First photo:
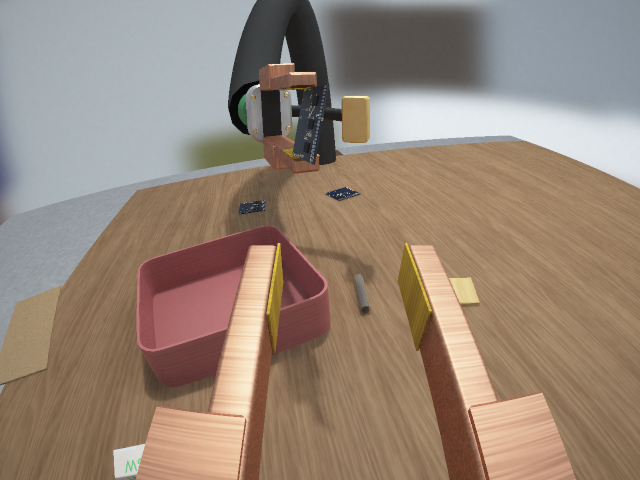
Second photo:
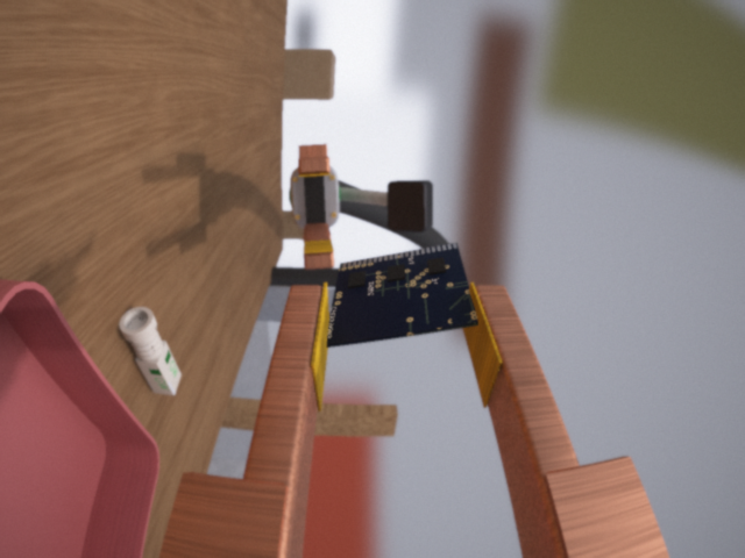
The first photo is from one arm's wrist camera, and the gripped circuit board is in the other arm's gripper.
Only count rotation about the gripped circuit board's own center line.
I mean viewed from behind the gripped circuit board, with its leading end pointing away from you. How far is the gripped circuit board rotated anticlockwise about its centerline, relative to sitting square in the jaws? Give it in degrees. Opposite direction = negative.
14
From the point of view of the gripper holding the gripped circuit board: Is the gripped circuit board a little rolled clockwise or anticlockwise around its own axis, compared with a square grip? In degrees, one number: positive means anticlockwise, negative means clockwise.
14
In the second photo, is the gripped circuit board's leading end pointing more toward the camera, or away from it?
away
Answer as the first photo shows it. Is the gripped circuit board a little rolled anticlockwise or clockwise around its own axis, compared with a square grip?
clockwise
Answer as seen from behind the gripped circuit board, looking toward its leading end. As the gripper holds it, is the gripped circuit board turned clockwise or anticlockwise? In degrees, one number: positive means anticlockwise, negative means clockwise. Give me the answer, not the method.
14
